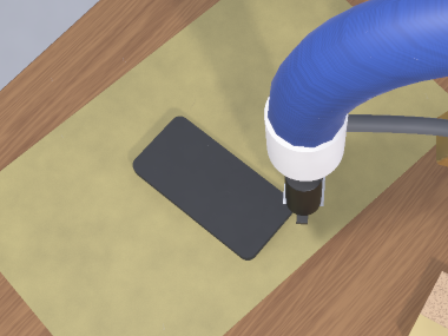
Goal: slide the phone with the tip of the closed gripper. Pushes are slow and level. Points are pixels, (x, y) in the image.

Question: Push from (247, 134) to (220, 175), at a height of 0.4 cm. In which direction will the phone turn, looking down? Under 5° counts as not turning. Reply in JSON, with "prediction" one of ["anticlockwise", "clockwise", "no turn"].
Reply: {"prediction": "no turn"}

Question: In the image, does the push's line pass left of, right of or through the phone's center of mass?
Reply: Through it

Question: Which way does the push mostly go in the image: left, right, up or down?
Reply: down
